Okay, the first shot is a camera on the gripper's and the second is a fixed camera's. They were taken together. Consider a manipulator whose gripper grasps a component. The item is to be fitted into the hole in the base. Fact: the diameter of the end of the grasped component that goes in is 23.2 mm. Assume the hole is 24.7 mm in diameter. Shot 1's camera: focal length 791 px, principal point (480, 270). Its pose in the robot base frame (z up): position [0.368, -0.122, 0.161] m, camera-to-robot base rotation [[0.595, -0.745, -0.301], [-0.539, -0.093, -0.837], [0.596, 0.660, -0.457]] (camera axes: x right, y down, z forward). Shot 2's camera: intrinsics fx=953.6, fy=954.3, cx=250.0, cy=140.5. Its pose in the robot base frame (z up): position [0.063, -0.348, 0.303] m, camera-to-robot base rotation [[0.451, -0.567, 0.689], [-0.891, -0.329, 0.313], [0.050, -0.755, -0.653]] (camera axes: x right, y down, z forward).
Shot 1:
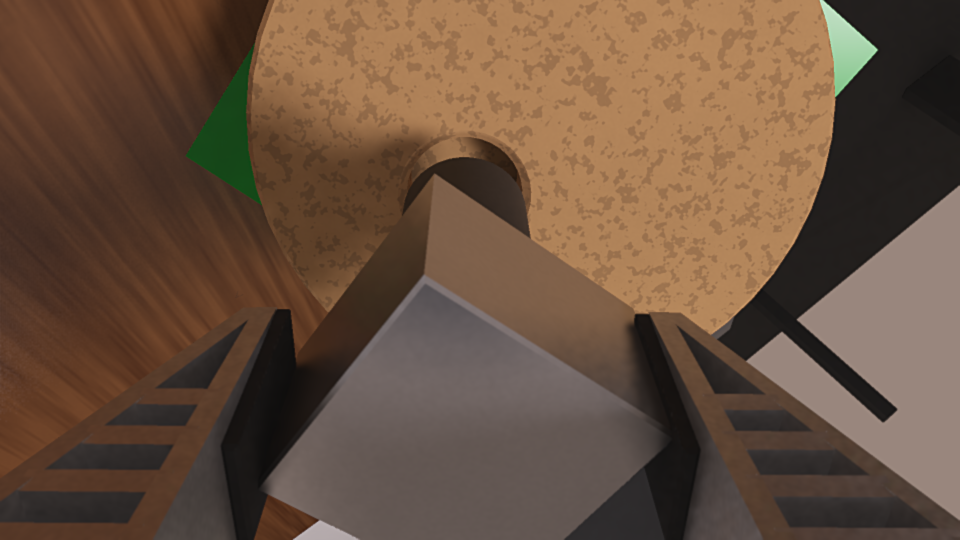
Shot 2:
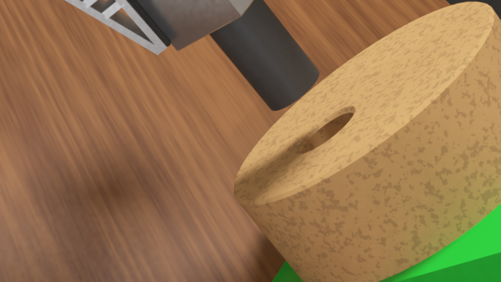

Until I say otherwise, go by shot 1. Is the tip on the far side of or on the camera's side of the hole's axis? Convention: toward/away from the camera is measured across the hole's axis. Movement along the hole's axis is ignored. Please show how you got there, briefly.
Shot 1: tip at (464, 215), hole at (464, 196)
Shot 2: tip at (294, 90), hole at (325, 129)
Let g be the gap along the axis, d the offset away from shot 1's camera, and s the offset to the right in shot 1
s ≈ 0.0 mm
In shot 1 it looks 3.6 mm out along the axis: 0.3 g + 0.95 d = 3.6
In shot 2 it looks 18.8 mm out along the axis: 0.96 g - 0.26 d - 0.02 s = 18.8
Solving: g = 19.0 mm, d = -2.2 mm
Answer: camera's side

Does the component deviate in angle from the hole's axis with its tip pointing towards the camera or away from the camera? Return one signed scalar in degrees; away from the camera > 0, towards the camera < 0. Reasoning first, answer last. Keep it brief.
If it were straight, the component would be seen about 19° from end-on
It's seen about 24° from end-on
Its tail end leans 24 - 19 = 5° away from the camera, so its tip points towards the camera
Answer: -5

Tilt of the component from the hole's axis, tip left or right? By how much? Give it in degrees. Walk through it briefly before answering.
Tip at (464, 215)
50 mm back along its center line: (463, 370)
If it were straight, that would be at (466, 340)
The difference has a component of 3.9 px left
At about 7.61 px/mm, that's 3.9 / 7.61 = 0.5 mm
Its tail end leans asin(0.5 / 50) = 1° that way, so its tip points right
Answer: 1° right
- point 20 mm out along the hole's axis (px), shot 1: (465, 228)
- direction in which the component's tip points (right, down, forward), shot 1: [-0.01, -0.47, 0.88]
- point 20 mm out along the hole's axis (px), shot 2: (293, 88)
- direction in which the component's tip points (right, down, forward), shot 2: [0.61, 0.73, 0.31]
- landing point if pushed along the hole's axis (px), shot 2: (324, 128)
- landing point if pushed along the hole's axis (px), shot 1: (464, 186)
